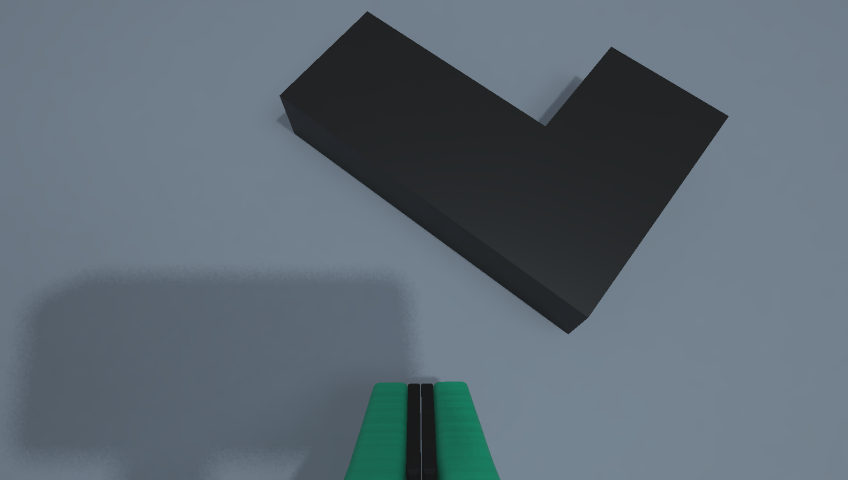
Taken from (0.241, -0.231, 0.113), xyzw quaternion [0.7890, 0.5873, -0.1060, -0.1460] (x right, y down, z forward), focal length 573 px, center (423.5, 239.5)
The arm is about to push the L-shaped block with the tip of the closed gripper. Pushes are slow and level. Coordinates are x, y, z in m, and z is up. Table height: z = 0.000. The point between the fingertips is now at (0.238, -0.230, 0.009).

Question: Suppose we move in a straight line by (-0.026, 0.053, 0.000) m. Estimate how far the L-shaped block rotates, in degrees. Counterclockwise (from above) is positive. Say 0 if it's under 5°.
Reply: 36

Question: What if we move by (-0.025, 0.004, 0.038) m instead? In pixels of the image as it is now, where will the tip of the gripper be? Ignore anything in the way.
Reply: (394, 211)
